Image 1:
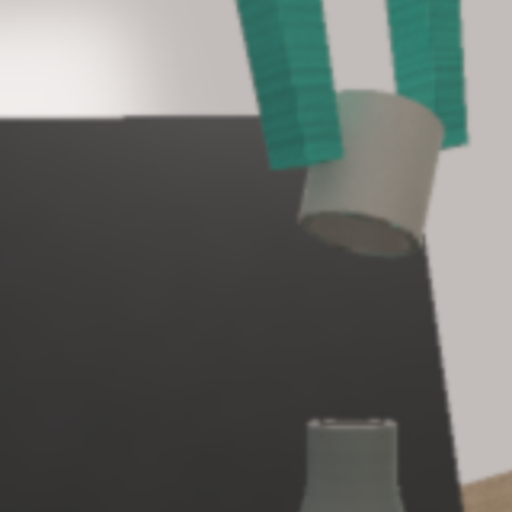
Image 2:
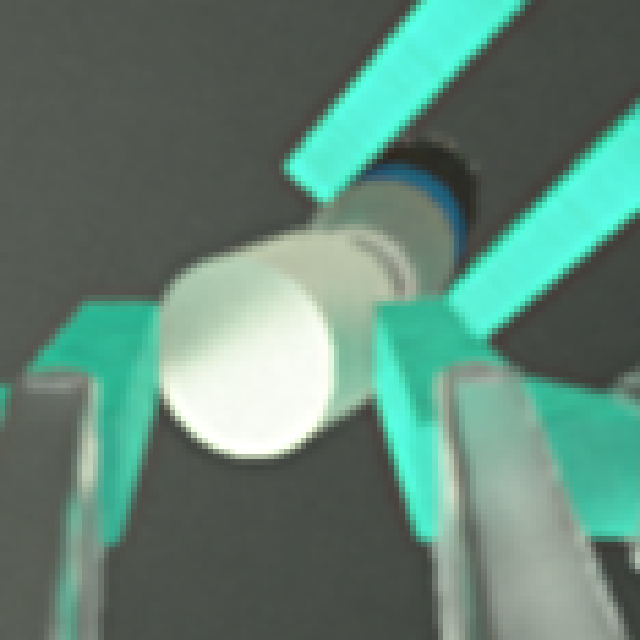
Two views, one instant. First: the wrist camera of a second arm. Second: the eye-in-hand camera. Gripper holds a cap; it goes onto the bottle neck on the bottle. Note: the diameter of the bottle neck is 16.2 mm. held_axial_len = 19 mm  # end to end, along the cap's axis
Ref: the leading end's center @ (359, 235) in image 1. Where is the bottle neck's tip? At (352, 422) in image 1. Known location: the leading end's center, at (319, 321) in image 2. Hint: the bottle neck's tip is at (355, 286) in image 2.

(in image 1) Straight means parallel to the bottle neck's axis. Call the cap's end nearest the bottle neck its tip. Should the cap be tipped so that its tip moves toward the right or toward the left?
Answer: Its tip should move toward the right.
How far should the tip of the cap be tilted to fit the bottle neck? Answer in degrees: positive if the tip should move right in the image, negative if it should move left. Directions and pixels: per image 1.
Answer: +11°
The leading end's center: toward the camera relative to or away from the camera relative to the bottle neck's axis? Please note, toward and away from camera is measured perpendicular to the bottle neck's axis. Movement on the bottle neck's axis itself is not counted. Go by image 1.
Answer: Toward
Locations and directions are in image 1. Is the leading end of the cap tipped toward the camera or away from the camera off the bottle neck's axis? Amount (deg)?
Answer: Toward, 11 deg
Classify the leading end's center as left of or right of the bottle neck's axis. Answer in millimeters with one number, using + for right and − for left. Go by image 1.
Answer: 1.3
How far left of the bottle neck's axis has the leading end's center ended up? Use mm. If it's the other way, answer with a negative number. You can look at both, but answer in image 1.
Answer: -1.3
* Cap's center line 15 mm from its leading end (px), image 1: (377, 147)
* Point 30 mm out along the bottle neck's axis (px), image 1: (352, 246)
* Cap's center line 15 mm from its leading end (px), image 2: (259, 348)
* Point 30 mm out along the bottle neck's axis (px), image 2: (319, 335)
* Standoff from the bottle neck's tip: 31.6 mm
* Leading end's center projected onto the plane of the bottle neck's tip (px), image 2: (357, 271)
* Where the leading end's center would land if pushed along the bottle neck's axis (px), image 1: (359, 423)
